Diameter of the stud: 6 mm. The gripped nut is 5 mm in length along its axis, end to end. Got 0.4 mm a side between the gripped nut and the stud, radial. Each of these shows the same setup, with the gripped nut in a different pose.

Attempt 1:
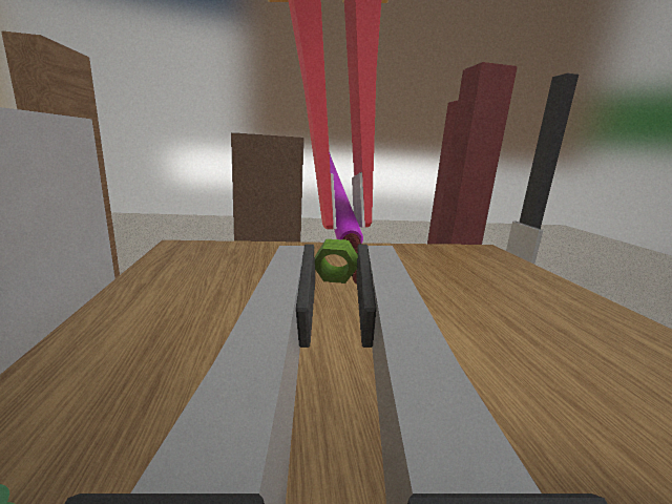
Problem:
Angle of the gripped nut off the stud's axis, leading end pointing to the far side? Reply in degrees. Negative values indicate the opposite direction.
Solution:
5

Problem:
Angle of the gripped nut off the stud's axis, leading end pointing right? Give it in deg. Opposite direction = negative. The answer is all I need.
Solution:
15

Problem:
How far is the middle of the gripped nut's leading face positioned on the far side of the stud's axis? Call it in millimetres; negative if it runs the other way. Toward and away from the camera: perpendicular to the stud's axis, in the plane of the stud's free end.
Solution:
-11

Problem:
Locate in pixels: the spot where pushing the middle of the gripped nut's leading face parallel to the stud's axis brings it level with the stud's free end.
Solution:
[336, 249]

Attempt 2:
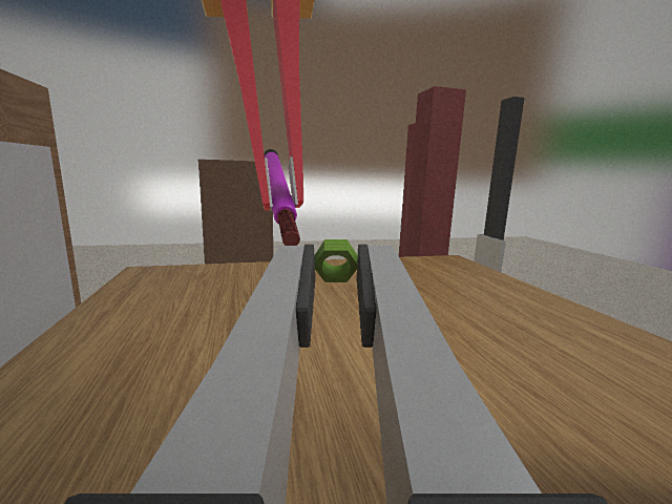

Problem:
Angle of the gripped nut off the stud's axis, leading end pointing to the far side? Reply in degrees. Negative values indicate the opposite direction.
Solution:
-3

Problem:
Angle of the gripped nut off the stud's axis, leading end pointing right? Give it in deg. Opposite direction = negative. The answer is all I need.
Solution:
14

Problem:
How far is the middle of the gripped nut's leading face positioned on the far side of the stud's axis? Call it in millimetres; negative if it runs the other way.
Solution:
-4

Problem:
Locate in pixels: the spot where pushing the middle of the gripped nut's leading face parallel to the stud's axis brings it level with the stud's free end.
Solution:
[318, 218]
